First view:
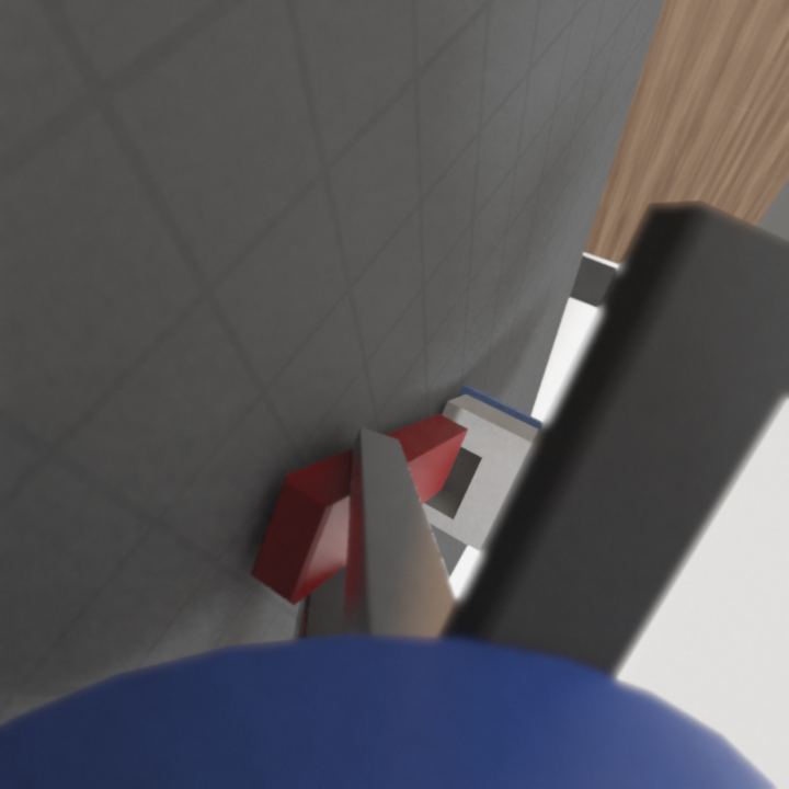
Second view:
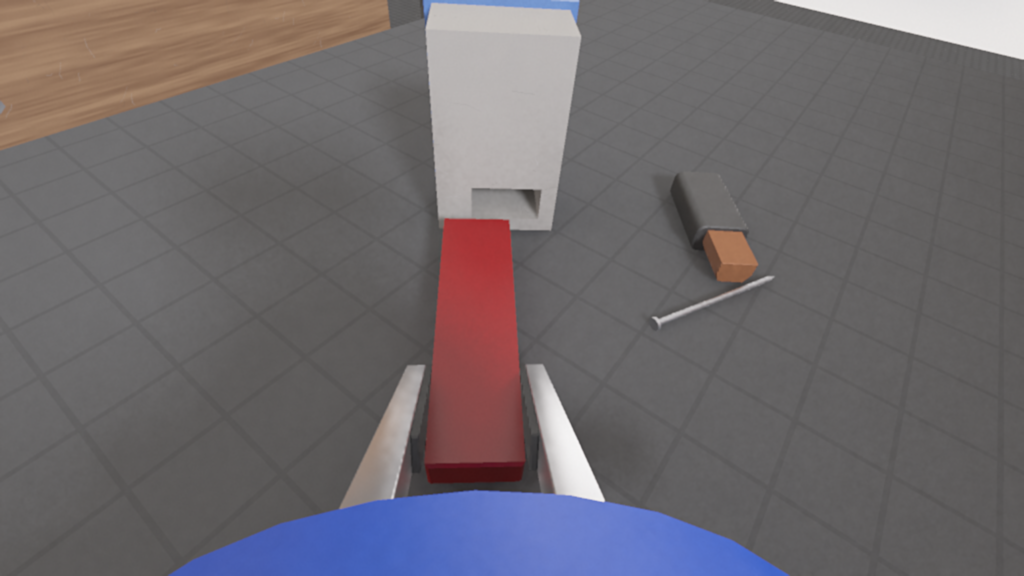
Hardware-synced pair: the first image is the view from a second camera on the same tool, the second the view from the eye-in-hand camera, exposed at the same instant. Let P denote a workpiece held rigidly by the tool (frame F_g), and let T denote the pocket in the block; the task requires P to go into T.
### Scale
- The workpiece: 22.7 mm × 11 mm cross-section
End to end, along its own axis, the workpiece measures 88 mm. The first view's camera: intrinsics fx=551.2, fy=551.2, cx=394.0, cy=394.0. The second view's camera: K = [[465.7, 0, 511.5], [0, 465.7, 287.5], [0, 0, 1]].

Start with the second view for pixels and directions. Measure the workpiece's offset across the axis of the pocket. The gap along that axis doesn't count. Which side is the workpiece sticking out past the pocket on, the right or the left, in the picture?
left
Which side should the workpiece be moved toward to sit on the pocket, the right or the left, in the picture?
right
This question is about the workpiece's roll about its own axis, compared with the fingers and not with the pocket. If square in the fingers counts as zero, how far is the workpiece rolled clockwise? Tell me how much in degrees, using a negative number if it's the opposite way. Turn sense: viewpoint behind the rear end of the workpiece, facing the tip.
0
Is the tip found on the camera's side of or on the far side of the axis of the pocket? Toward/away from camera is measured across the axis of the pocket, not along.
far side
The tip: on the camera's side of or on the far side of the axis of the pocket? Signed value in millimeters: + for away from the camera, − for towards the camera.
5
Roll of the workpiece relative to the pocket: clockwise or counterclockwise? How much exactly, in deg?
0°
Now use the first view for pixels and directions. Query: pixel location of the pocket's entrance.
[450, 480]
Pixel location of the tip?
[441, 451]
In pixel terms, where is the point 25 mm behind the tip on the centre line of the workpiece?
[413, 467]
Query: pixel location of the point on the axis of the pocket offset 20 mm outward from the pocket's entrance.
[431, 495]
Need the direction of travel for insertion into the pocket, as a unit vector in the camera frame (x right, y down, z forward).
[0.39, -0.11, 0.91]
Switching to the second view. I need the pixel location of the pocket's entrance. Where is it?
[505, 203]
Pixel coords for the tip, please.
[477, 229]
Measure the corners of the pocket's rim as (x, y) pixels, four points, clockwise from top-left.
[471, 187], [541, 189], [538, 219], [471, 217]
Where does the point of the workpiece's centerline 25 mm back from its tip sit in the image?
[476, 279]
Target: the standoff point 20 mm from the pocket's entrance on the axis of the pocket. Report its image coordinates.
[508, 240]
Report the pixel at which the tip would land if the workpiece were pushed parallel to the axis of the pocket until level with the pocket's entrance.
[477, 215]
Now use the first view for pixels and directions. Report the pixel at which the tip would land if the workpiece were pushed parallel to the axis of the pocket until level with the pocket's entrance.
[448, 446]
